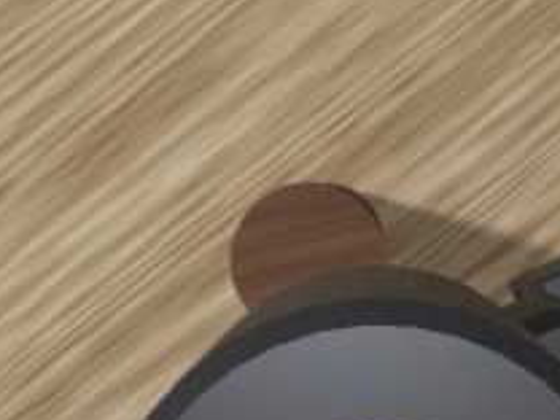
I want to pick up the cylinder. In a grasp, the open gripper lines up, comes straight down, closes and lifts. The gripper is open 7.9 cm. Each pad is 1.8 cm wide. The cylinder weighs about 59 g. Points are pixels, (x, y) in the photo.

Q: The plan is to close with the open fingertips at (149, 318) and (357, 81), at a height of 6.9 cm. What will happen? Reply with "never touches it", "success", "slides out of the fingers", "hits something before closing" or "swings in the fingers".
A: slides out of the fingers
